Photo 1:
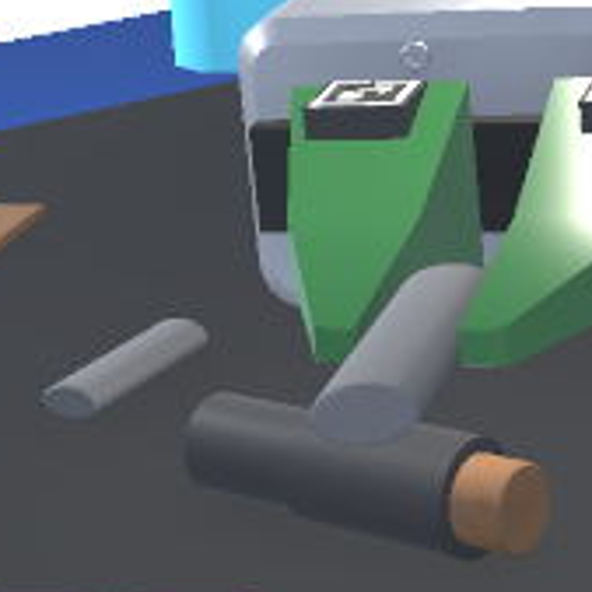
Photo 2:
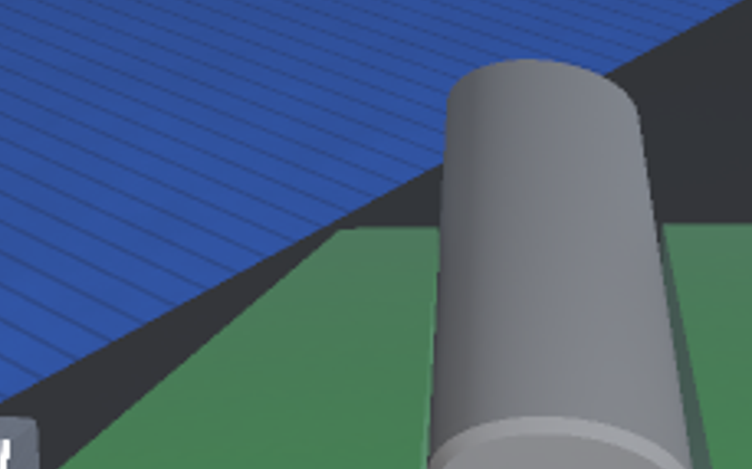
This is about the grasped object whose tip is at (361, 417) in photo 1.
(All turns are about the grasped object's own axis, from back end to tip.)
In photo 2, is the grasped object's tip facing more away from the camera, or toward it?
away

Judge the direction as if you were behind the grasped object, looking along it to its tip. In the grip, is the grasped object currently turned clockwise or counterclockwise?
clockwise

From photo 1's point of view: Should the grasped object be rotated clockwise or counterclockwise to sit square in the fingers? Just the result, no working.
clockwise

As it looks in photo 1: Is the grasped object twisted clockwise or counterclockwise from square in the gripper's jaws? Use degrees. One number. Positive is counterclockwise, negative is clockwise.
9
